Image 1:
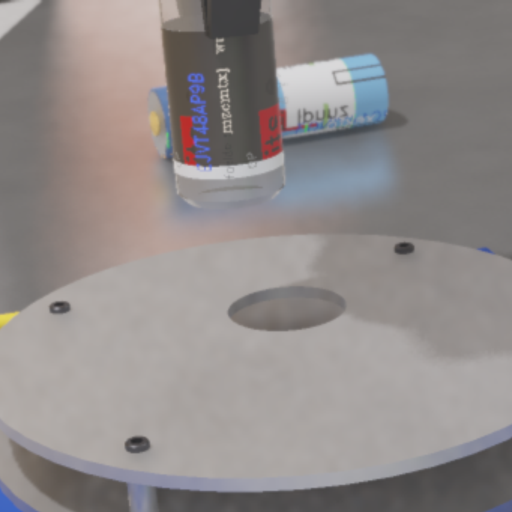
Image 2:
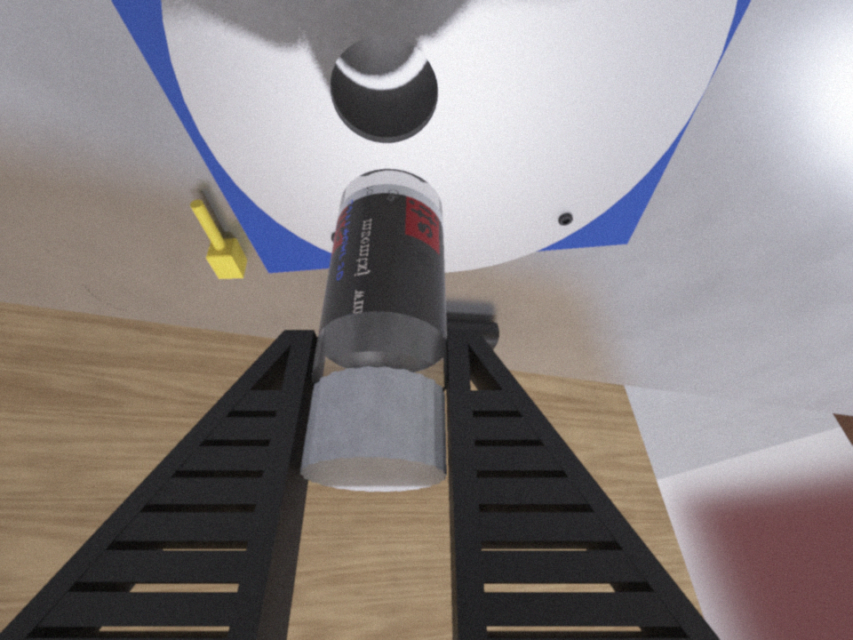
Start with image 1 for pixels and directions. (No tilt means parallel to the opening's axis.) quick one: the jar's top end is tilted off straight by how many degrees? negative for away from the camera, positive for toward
-4°
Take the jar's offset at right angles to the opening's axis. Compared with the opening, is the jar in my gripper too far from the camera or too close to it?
It's too close to the camera.
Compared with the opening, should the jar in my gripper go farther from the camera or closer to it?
It should go farther from the camera.
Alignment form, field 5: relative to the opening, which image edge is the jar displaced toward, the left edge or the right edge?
Left edge
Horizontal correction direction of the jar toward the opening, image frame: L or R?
R
